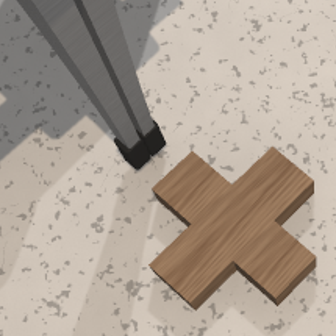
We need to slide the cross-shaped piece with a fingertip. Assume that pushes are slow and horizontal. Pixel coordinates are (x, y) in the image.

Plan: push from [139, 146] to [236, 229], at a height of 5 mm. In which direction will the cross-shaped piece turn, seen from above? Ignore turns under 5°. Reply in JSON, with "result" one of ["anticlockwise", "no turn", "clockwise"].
{"result": "no turn"}
